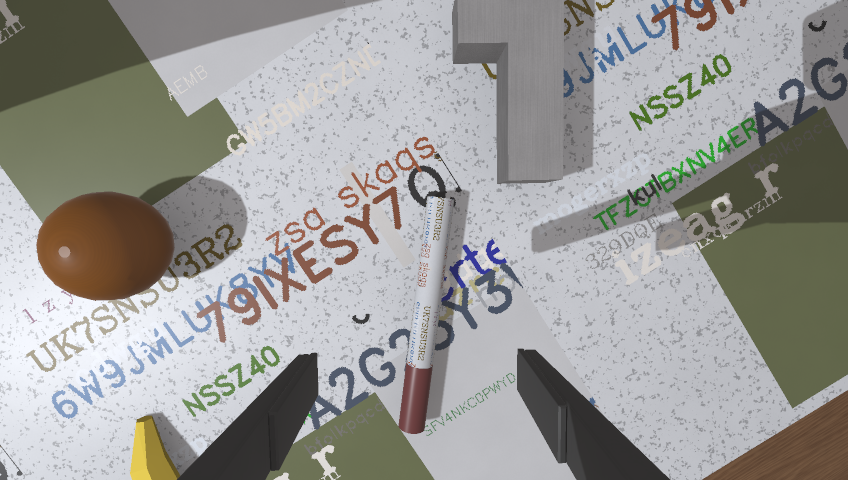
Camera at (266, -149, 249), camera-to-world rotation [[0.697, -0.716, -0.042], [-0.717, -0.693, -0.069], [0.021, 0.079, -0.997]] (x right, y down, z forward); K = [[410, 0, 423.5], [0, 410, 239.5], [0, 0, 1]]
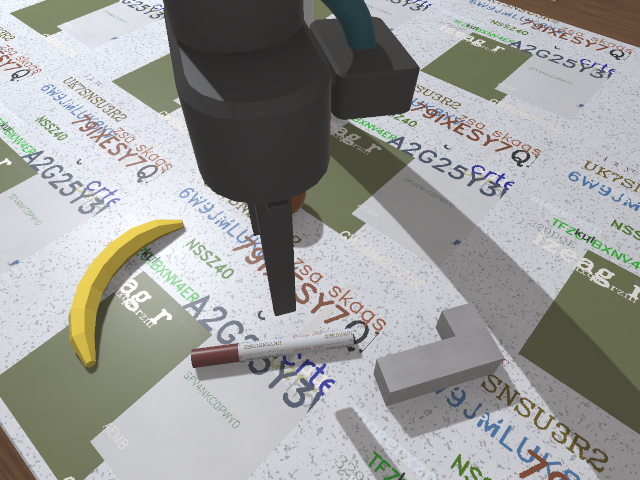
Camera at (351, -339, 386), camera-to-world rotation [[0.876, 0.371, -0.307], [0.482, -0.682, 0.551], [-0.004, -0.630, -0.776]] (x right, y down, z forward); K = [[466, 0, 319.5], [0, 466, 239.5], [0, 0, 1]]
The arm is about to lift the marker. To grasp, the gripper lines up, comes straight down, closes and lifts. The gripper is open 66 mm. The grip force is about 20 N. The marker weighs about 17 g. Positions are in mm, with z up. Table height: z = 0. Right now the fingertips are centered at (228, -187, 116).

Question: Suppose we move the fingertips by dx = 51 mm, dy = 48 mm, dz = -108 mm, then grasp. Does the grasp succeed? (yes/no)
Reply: no

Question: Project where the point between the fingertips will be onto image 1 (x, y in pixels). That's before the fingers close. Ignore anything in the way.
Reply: (418, 179)

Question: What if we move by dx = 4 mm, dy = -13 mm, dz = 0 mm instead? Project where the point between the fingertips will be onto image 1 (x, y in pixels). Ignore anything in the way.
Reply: (453, 389)

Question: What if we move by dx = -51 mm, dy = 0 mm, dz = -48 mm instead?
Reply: (339, 407)
